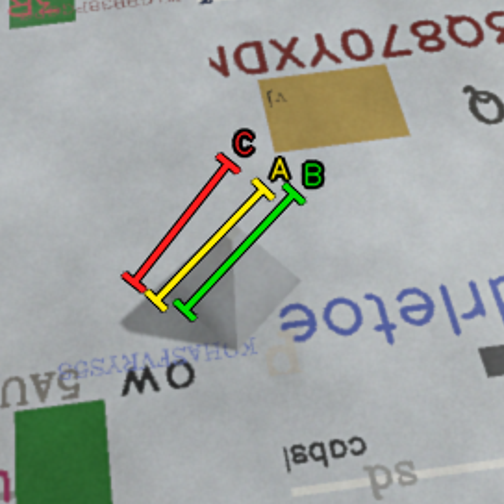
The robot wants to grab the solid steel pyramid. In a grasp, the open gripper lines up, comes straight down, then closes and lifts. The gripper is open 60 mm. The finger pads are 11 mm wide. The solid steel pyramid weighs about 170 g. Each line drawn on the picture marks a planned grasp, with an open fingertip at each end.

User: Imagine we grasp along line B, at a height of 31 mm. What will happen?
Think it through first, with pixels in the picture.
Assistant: Open fingertips: (184, 310) and (293, 193)
Way in: clear.
The fingers overlap it by 9 mm from their tips.
Width at the pads: 12 mm
Once gripped, the pads press on it about 20° from head-on.
Weight: about 170 g
Center of mass: (231, 270), 3 mm horizontally from the middle of where it's gripped
The pads can hold that.
Answer: It's held firmly, and lifts cleanly.
